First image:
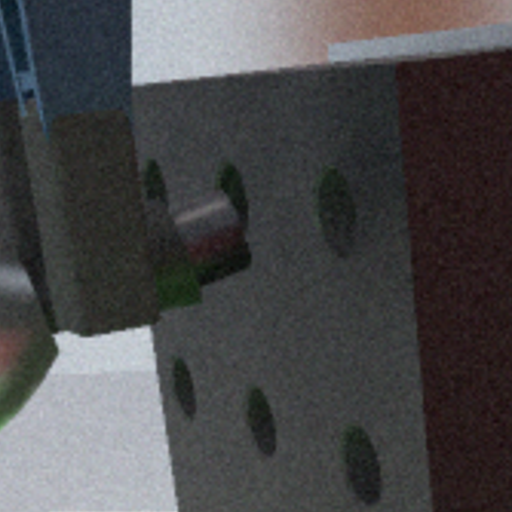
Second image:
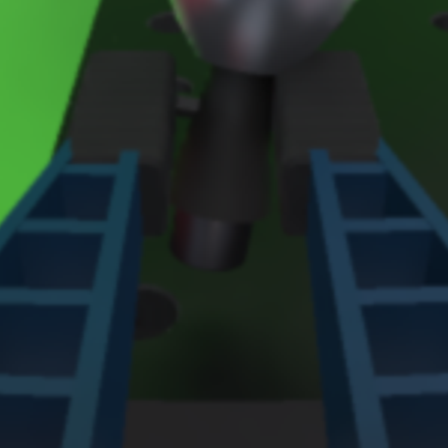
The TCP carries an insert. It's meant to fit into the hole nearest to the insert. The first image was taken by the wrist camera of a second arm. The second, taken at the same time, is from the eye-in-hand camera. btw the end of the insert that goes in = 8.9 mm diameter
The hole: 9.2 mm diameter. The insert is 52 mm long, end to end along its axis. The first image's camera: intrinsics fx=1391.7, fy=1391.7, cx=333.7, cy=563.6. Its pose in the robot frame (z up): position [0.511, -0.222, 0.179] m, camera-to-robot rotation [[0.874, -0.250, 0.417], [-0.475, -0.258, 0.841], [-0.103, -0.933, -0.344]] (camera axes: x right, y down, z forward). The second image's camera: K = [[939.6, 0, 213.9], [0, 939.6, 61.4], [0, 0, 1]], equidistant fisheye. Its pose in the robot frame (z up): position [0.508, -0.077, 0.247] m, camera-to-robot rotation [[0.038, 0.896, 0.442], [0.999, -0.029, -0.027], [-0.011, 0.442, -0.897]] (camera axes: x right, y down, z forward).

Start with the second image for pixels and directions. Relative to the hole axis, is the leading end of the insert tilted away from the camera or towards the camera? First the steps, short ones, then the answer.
If it were straight, the insert would be seen about 52° from end-on
It's seen about 66° from end-on
Its tail end leans 66 - 52 = 14° away from the camera, so its leading end points towards the camera
=> Towards
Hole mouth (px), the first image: (333, 214)
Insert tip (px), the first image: (235, 228)
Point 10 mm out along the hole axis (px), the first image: (247, 228)
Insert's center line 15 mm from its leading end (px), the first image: (107, 279)
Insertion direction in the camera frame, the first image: [0.89, -0.24, 0.39]
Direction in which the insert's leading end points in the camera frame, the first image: [0.90, -0.40, 0.14]
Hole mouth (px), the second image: (137, 311)
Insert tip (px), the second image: (206, 254)
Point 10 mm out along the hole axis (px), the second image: (133, 243)
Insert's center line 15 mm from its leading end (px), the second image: (230, 129)
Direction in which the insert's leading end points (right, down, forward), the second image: [-0.17, 0.96, 0.22]
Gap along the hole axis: 8.0 mm
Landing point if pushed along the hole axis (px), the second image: (207, 307)
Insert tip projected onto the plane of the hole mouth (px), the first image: (301, 217)
